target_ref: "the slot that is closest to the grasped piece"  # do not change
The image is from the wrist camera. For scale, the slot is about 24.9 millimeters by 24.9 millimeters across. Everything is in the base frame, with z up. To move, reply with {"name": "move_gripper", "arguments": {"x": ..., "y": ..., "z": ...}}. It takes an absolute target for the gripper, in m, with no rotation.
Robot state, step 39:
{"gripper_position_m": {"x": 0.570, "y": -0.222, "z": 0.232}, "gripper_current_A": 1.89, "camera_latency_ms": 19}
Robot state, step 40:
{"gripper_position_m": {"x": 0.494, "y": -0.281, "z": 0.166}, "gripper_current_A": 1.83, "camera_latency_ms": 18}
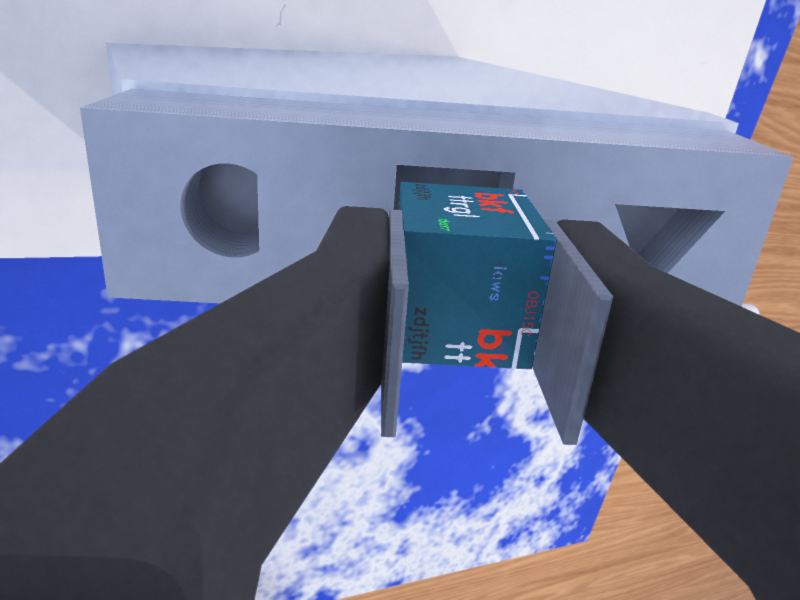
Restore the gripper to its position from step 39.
{"name": "move_gripper", "arguments": {"x": 0.570, "y": -0.222, "z": 0.232}}
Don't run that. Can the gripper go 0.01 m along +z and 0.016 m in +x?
{"name": "move_gripper", "arguments": {"x": 0.510, "y": -0.281, "z": 0.176}}
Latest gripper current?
1.83 A
